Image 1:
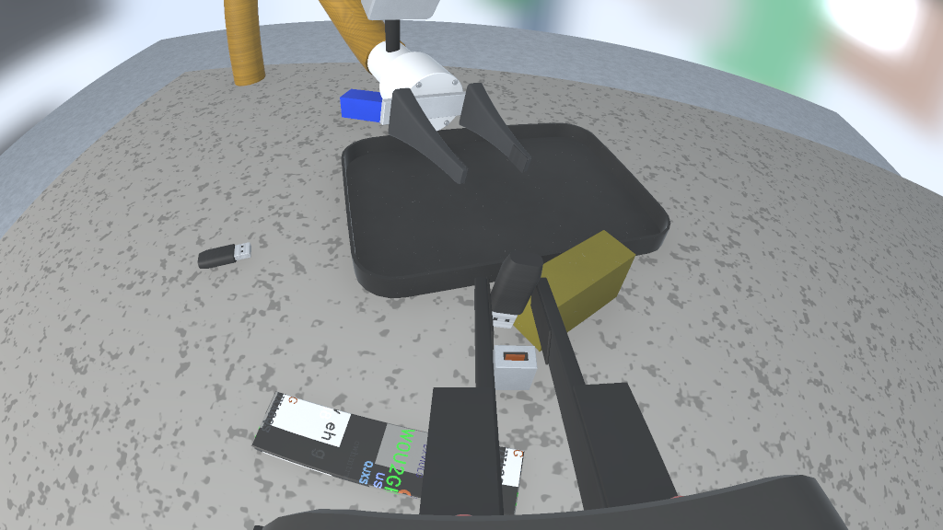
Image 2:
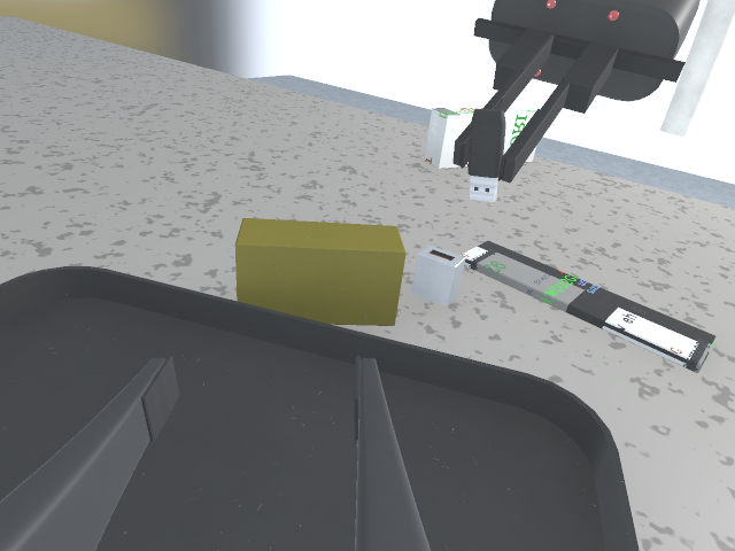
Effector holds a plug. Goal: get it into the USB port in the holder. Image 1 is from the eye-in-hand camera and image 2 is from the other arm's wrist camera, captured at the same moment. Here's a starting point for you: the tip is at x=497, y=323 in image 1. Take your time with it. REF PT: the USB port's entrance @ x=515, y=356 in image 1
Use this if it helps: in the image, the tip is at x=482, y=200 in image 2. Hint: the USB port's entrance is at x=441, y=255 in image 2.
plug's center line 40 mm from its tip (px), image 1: x=526, y=260
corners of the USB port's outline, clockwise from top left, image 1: x=503, y=351, x=527, y=352, x=528, y=360, x=503, y=360
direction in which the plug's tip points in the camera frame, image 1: [-0.22, 0.68, 0.70]
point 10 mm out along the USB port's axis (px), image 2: x=445, y=237
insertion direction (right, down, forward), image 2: [-0.10, 0.86, 0.50]
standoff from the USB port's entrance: 33.0 mm
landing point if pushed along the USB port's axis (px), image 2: x=468, y=260
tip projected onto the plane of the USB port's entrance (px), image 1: x=490, y=362
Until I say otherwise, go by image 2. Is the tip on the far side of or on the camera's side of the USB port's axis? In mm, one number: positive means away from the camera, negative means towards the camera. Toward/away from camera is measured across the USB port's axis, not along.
-0.2
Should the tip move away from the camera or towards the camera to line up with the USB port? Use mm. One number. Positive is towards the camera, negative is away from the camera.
-0.2
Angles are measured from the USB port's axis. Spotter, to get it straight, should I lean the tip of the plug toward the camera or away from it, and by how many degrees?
Away from the camera, 3.1°
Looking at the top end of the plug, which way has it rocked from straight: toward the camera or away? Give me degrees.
Away from the camera, 3.1°
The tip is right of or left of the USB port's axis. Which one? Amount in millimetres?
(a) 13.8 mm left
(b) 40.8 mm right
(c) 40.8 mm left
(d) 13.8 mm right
d
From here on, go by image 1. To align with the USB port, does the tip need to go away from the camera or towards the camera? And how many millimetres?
away, 7.1 mm
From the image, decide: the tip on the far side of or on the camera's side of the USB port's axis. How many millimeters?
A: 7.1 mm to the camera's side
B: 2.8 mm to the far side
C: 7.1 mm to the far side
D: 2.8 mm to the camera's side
A
